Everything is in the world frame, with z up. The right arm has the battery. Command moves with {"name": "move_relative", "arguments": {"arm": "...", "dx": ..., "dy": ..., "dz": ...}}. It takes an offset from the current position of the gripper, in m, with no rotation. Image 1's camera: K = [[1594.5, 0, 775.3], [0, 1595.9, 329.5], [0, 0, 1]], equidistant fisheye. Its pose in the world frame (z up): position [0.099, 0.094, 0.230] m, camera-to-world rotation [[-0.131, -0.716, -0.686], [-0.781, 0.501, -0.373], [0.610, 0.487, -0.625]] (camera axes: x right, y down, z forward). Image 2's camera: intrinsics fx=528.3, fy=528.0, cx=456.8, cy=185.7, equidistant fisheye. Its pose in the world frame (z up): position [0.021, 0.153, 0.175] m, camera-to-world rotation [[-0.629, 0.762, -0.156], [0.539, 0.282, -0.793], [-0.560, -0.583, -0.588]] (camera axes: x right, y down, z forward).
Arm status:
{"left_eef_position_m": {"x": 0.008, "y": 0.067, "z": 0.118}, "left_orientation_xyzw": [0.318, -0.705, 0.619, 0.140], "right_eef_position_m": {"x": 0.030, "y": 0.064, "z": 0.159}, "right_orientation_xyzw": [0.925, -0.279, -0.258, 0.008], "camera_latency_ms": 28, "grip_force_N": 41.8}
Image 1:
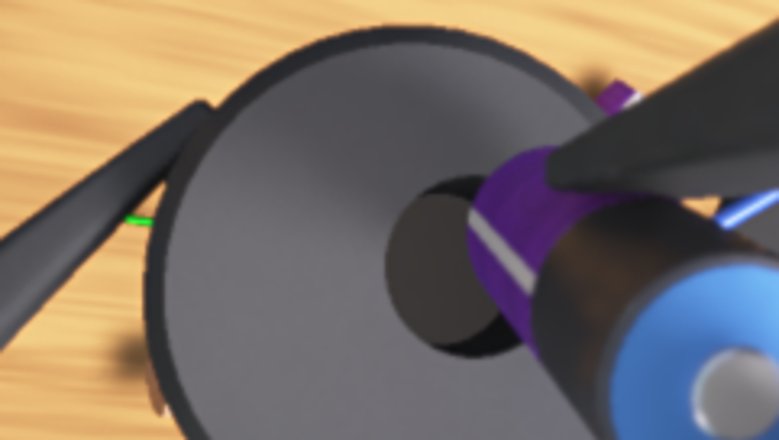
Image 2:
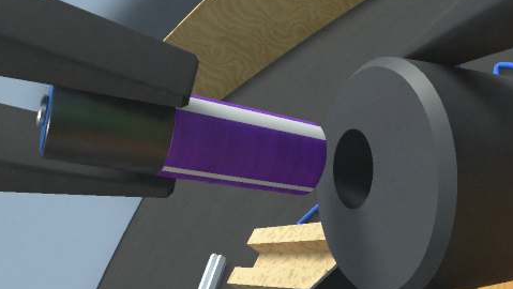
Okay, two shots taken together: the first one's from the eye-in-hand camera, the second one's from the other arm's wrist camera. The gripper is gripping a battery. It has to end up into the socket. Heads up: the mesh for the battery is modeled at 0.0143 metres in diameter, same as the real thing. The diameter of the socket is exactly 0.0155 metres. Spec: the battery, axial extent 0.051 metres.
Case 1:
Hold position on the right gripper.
{"name": "move_relative", "arguments": {"arm": "right", "dx": 0.000, "dy": 0.000, "dz": 0.000}}

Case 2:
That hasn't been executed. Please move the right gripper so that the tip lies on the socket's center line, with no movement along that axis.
{"name": "move_relative", "arguments": {"arm": "right", "dx": 0.000, "dy": 0.006, "dz": -0.001}}
